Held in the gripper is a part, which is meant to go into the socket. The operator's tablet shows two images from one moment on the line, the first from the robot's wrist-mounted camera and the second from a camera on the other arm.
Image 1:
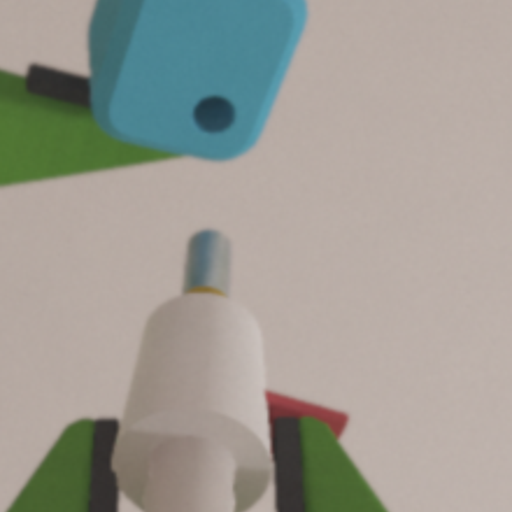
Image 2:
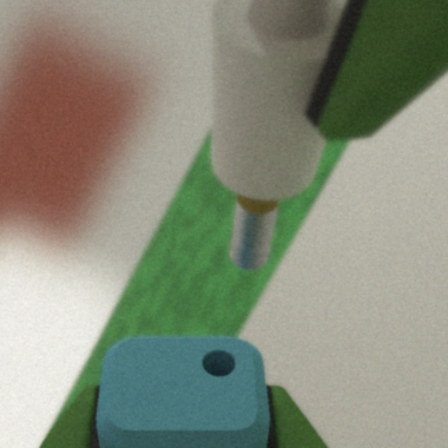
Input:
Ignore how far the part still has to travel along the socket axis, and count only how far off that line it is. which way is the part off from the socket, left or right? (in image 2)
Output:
right
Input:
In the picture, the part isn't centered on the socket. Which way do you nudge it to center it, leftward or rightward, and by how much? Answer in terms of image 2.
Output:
Leftward, 3 mm
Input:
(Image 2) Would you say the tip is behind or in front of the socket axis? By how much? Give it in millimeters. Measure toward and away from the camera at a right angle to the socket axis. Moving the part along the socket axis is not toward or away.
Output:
2 mm in front
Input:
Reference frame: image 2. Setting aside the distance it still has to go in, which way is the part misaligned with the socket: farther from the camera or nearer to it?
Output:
Nearer
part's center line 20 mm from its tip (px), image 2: x=267, y=137
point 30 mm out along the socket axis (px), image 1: x=244, y=256
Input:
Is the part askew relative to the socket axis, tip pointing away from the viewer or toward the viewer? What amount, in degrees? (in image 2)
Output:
8° away
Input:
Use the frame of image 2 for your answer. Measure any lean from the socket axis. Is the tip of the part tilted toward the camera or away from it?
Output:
away
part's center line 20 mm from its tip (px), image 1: x=200, y=364
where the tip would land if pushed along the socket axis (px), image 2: x=239, y=373
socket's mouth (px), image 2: x=219, y=363
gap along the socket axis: 25 mm
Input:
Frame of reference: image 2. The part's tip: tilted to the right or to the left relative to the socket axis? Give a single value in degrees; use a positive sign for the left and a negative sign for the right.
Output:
3
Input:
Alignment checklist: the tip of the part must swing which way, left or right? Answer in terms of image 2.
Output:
right
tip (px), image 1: x=209, y=247
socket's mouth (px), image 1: x=213, y=115
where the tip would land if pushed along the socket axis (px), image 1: x=188, y=132
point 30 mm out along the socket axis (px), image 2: x=226, y=215
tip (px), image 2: x=248, y=255
